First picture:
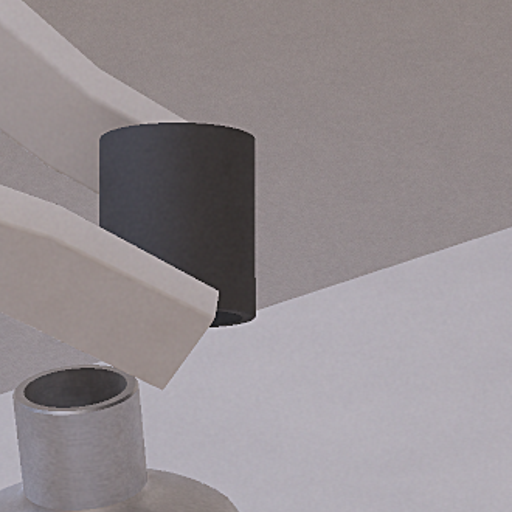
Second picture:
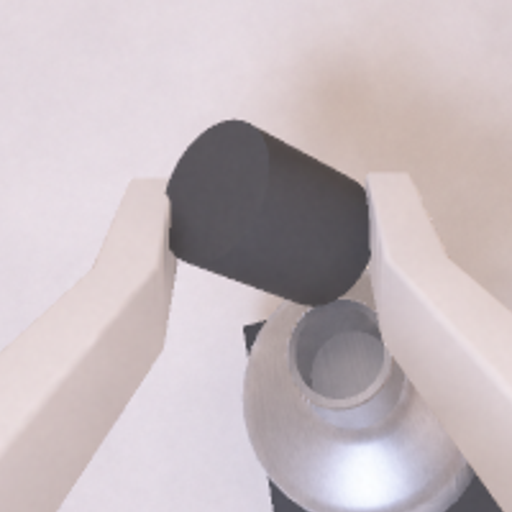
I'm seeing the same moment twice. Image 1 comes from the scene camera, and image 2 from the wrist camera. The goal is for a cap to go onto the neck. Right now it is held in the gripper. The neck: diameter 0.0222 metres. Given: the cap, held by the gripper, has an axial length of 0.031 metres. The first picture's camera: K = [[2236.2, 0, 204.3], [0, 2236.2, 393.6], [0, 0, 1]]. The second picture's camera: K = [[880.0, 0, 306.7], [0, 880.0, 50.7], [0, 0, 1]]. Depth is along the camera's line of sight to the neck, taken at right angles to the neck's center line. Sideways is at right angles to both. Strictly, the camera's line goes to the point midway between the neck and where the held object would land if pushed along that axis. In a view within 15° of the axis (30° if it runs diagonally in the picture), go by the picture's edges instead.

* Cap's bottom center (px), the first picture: (177, 318)
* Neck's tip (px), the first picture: (75, 387)
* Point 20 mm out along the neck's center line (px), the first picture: (64, 280)
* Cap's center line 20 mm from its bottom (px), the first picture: (177, 203)
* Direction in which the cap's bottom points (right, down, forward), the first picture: [0.00, 0.99, -0.10]
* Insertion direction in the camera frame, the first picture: [0.07, 0.92, 0.38]
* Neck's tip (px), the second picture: (339, 351)
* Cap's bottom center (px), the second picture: (323, 239)
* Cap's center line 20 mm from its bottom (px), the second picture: (256, 208)
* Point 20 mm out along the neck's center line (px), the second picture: (321, 322)
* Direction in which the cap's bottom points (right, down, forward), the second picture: [0.64, 0.42, 0.64]
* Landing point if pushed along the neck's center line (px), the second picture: (333, 260)
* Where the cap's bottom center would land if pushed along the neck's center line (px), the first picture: (183, 384)
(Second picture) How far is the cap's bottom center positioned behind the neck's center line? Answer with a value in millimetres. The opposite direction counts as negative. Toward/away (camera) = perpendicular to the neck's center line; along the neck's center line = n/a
17
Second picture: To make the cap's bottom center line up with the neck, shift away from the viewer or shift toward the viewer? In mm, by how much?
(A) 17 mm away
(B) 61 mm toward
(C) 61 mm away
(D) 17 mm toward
D
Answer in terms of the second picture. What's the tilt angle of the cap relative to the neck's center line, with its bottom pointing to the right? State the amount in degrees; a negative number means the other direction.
26
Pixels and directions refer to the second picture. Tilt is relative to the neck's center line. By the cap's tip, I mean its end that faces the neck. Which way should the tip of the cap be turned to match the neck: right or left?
Left
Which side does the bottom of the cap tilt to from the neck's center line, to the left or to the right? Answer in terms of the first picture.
Left
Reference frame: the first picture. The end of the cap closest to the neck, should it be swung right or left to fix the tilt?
It should be swung right.
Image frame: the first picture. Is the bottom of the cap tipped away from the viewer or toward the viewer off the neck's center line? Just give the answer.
Toward
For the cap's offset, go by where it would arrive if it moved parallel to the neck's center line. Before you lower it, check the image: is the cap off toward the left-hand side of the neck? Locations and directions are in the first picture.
No
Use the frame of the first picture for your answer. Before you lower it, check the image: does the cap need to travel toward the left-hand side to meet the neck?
Yes
